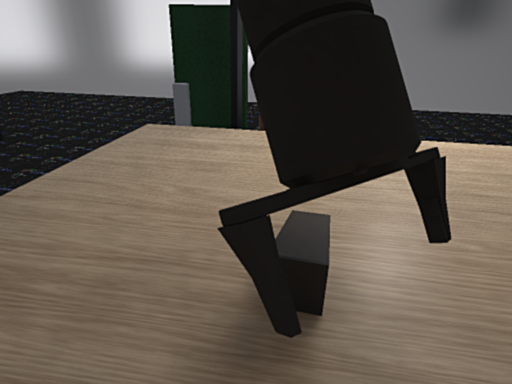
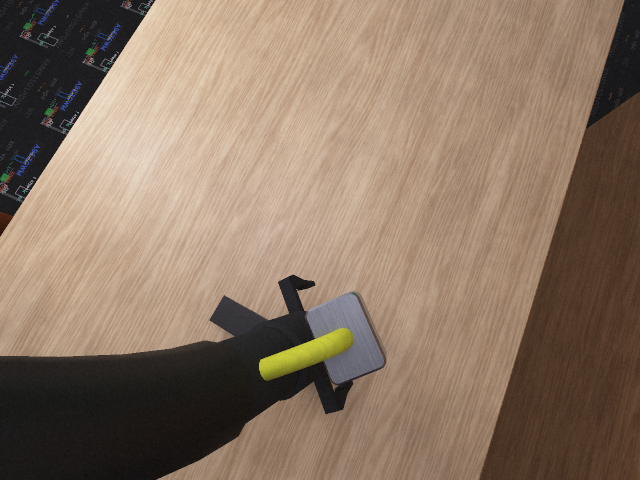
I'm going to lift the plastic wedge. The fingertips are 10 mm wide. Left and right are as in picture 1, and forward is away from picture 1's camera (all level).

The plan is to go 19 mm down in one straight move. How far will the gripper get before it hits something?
All the way
